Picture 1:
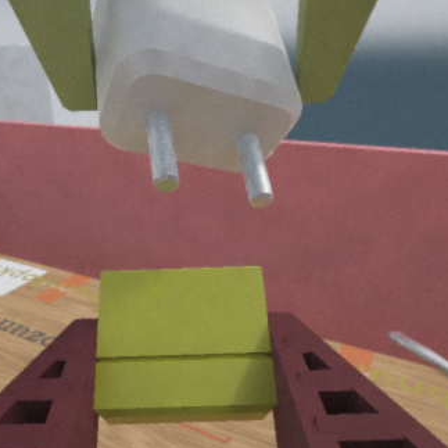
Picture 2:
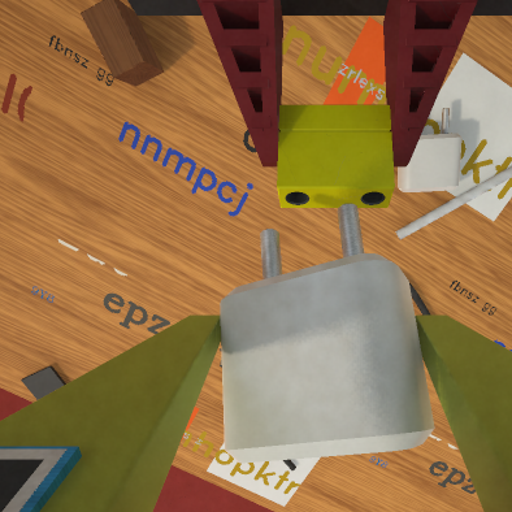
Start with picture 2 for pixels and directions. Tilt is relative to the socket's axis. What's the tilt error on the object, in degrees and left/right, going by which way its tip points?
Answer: 6° left
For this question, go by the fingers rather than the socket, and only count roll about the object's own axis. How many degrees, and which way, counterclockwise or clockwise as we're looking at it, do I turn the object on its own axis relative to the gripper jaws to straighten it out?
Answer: 24 degrees clockwise
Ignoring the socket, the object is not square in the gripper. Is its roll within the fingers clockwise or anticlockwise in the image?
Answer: Anticlockwise
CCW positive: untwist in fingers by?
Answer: -24°
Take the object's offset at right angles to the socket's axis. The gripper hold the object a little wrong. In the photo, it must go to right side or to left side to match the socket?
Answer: Right side
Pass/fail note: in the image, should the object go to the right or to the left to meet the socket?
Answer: To the right
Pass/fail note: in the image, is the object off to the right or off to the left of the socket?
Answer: Off to the left
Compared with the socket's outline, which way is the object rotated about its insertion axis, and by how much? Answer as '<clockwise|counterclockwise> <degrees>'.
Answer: counterclockwise 24
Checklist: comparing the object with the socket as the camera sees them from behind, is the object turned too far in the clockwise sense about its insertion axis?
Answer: No
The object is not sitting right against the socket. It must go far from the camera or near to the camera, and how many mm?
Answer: Far from the camera, by 9.9 mm.
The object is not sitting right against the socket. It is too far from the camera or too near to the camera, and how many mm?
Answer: Too near to the camera, by 9.9 mm.
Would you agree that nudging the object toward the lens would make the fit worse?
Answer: Yes
